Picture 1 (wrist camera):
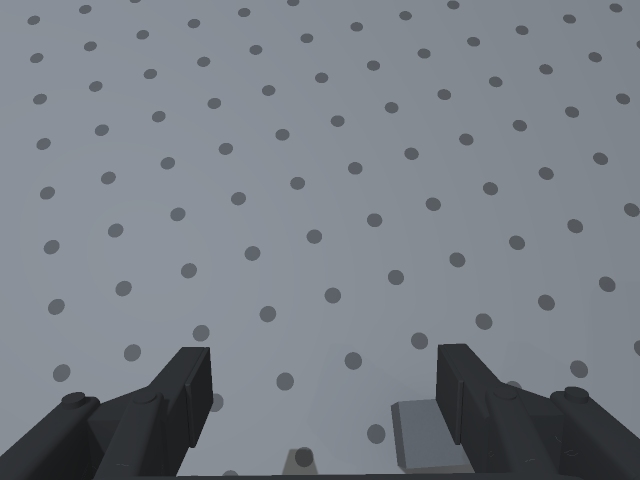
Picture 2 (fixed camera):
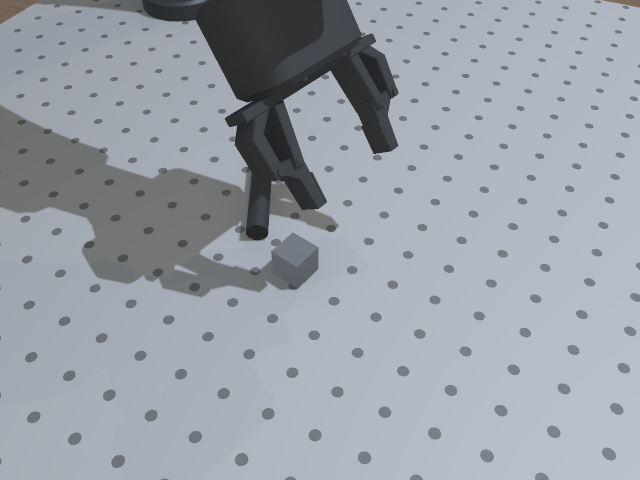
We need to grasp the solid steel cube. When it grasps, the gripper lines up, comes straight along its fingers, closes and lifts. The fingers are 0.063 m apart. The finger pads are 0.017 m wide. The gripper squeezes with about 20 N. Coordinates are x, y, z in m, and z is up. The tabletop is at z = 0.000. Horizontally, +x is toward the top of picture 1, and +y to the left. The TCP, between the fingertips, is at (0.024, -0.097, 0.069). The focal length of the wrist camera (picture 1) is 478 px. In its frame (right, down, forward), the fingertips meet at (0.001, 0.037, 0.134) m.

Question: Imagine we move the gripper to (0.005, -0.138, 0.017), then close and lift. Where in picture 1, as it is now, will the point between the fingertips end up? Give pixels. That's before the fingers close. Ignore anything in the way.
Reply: (436, 446)

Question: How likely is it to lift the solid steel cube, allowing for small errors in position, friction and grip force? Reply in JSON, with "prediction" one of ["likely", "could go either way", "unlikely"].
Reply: {"prediction": "likely"}
